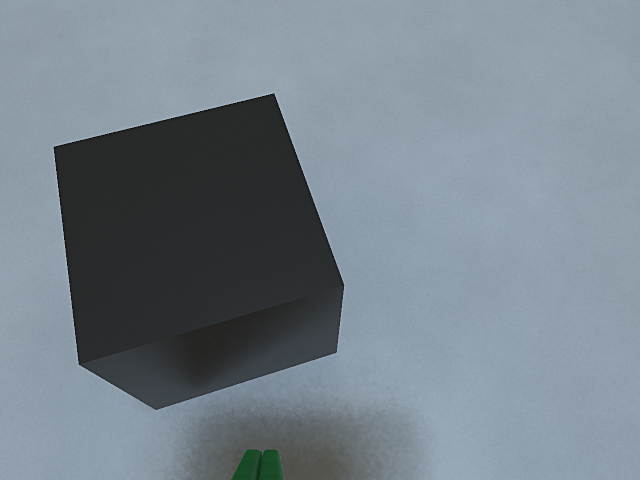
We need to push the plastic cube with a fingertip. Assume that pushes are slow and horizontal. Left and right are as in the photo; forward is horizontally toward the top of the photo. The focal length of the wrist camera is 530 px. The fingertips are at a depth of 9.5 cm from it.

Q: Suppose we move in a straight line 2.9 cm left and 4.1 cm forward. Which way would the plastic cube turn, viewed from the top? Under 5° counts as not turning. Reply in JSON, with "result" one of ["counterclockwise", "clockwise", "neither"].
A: {"result": "clockwise"}
